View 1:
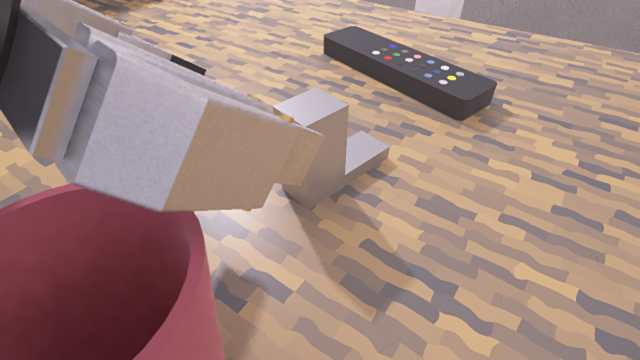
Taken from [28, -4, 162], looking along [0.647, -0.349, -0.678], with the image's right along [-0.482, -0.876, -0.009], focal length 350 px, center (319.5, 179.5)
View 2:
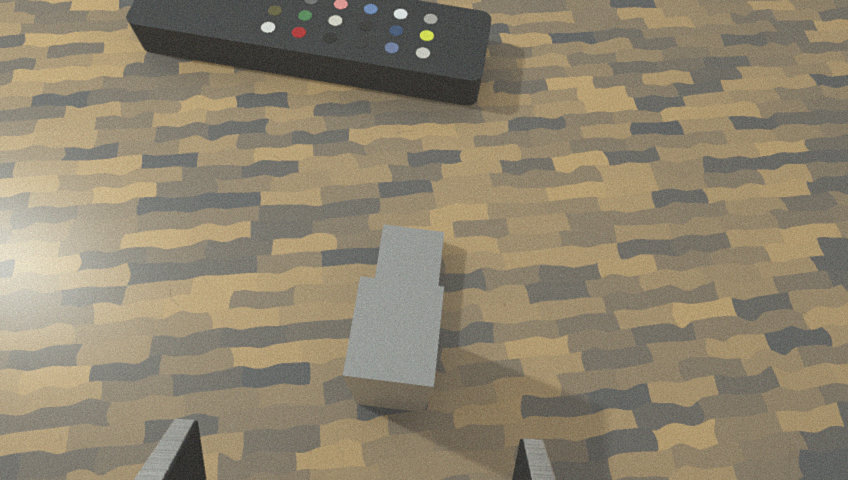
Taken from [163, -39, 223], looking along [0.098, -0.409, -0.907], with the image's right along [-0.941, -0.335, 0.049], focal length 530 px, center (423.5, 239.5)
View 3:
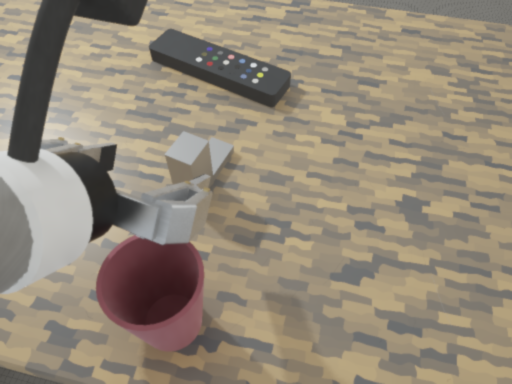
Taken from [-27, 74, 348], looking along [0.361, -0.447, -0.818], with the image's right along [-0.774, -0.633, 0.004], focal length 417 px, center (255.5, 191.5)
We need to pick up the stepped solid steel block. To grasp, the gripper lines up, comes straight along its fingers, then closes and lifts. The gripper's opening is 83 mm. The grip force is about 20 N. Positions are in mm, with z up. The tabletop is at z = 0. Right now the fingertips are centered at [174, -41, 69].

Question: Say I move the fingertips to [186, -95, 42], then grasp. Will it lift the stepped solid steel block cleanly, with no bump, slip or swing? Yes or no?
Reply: Yes

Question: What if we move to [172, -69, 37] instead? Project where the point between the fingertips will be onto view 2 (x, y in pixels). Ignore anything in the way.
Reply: [400, 385]

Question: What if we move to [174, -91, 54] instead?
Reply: [420, 310]

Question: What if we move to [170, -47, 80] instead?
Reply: [381, 440]
